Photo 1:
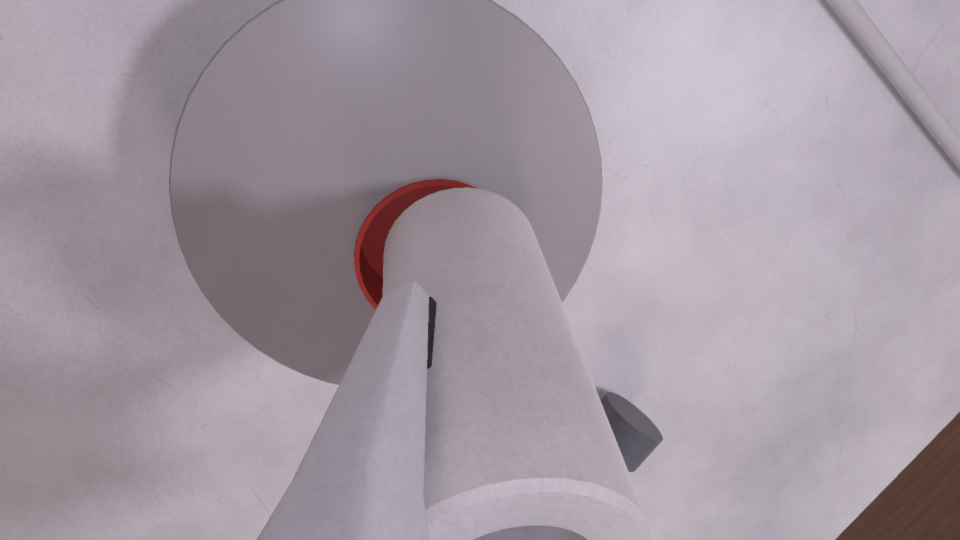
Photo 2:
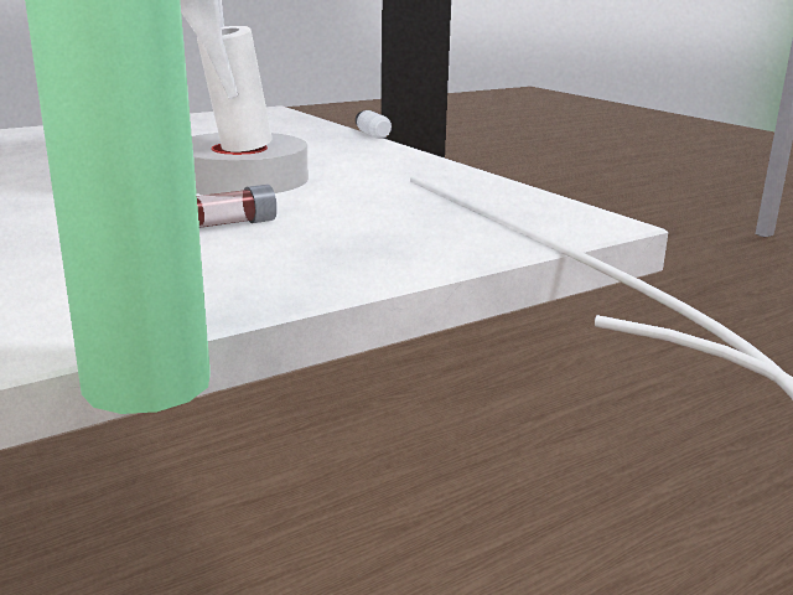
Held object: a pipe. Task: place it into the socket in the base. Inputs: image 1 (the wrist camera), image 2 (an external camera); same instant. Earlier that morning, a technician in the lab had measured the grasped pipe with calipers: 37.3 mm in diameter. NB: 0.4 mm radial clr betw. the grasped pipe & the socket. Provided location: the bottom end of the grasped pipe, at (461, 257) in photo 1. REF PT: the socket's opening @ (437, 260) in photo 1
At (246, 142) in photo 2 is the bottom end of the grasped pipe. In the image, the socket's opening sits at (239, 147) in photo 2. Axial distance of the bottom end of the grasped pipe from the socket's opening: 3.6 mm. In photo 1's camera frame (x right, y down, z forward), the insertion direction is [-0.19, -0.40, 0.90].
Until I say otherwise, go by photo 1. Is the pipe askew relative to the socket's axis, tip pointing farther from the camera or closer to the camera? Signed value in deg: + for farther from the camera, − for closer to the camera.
-8.3

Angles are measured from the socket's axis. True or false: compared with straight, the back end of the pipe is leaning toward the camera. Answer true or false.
false
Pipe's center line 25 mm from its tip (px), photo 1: (472, 321)
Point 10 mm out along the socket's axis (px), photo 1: (442, 276)
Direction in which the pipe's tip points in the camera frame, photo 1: [-0.12, -0.56, 0.82]
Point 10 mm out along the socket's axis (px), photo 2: (238, 133)
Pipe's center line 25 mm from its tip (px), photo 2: (239, 109)
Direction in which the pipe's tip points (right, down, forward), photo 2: [0.11, 0.86, 0.49]
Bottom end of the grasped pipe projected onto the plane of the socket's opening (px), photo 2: (247, 147)
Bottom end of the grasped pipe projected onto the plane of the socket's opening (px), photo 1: (458, 252)

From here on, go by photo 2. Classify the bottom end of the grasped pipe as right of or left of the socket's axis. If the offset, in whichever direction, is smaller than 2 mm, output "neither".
Right

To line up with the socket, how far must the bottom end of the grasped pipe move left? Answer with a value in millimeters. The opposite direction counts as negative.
5
